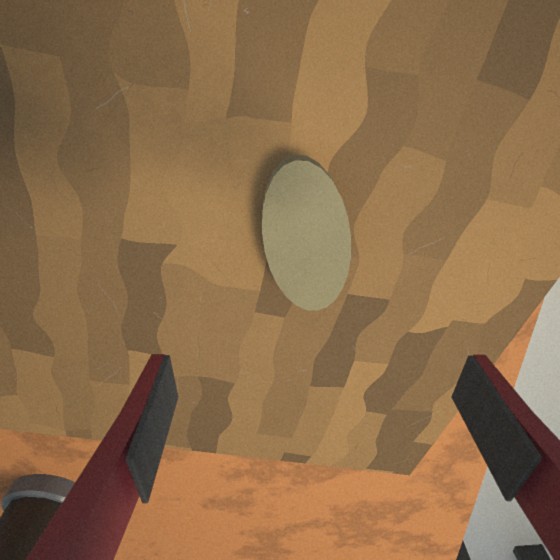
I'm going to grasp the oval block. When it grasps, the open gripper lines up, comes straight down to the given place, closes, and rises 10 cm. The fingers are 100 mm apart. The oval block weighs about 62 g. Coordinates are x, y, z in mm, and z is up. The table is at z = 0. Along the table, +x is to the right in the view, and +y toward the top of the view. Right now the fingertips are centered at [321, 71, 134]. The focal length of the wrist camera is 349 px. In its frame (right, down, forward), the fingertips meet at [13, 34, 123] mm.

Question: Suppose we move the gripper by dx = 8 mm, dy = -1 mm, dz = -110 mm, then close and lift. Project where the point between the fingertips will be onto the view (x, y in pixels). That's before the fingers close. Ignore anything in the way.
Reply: [311, 240]

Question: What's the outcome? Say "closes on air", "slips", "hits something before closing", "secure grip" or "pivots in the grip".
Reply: closes on air

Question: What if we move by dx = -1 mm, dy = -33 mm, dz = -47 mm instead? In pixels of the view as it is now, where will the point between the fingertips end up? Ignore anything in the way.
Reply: [302, 351]

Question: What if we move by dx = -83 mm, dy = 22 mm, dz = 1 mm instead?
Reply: [58, 332]

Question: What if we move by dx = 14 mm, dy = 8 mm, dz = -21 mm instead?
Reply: [349, 319]

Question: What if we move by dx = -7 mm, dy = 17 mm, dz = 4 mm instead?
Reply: [298, 348]
